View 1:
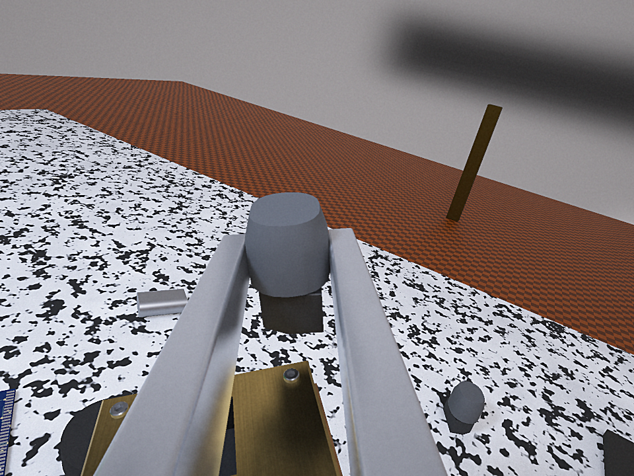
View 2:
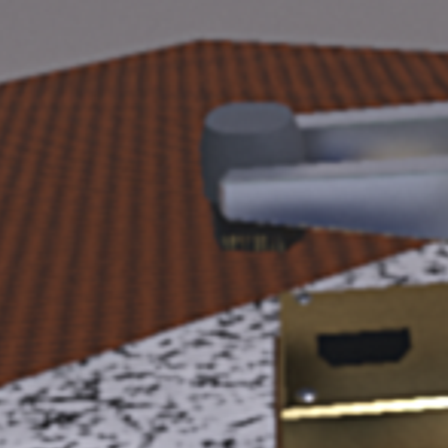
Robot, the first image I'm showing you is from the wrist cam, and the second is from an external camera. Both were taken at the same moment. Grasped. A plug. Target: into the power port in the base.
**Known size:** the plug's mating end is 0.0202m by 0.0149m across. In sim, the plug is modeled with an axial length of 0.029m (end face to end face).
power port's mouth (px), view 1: [200, 439]
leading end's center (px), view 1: [293, 308]
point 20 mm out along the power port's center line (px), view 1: [183, 375]
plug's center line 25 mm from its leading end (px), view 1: [286, 223]
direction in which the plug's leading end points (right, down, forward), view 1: [0.04, 0.88, 0.48]
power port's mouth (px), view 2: [364, 347]
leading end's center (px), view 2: [259, 236]
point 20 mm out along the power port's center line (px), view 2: [358, 266]
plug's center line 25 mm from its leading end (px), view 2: [250, 134]
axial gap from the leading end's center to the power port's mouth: 15 mm
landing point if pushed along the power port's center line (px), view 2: [265, 297]
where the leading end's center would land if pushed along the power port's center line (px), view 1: [297, 352]
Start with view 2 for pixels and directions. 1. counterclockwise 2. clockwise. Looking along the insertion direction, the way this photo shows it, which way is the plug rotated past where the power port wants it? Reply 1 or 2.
2
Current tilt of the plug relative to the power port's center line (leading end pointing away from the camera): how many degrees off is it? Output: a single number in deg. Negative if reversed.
0
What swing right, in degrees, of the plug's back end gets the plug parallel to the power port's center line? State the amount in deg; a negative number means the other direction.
0
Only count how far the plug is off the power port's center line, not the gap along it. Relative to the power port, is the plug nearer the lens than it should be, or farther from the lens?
Farther
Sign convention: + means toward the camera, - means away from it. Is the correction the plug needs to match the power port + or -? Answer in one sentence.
The correction is +.
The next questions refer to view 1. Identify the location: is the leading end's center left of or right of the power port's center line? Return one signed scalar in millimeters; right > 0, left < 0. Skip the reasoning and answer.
27
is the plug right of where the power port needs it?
yes
